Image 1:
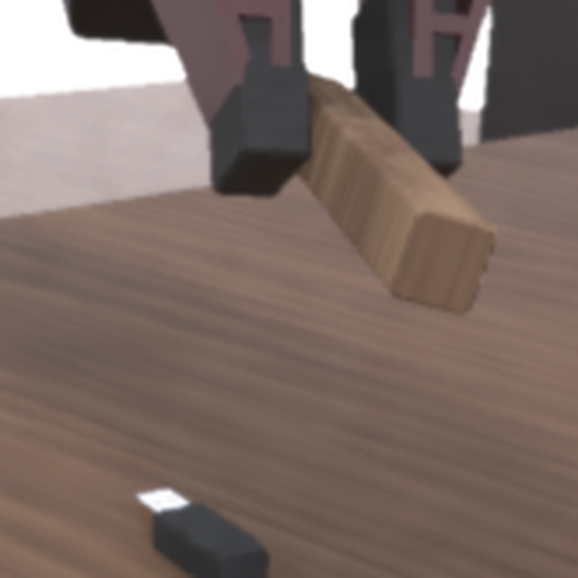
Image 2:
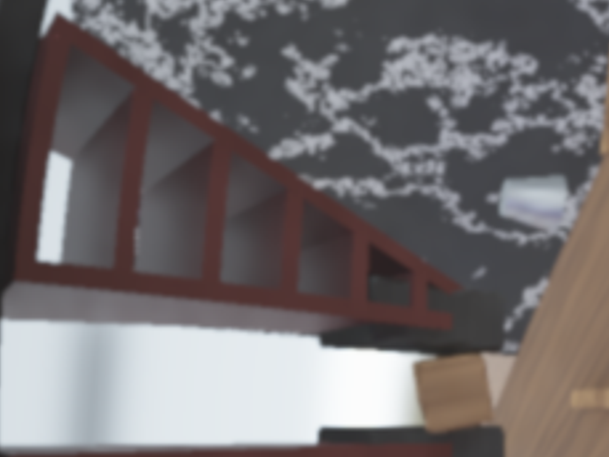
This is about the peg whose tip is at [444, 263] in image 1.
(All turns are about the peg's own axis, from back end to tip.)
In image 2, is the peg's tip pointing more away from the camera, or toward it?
Away

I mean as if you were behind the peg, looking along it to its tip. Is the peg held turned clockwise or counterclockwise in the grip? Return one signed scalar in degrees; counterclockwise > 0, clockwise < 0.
10.5

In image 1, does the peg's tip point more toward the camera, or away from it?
Toward

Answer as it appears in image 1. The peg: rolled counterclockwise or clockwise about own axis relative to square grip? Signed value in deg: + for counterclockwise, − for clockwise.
-10.5

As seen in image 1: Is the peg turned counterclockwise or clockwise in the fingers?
Clockwise
